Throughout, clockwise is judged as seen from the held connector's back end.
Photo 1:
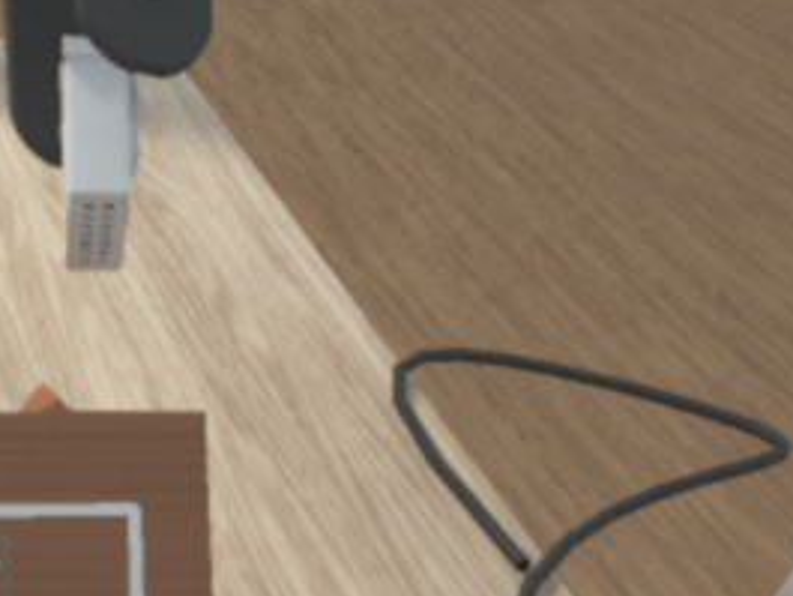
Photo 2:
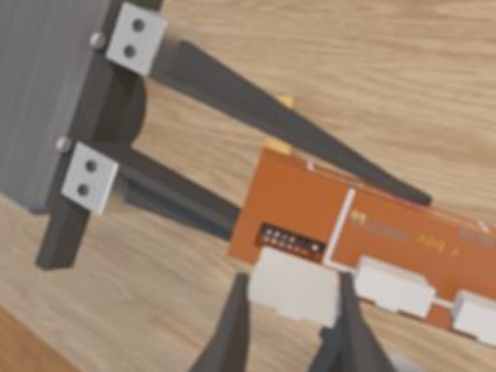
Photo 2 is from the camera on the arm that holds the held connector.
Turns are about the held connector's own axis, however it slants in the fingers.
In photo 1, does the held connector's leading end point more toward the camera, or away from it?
toward
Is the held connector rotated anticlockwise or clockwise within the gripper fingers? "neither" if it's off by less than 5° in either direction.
clockwise
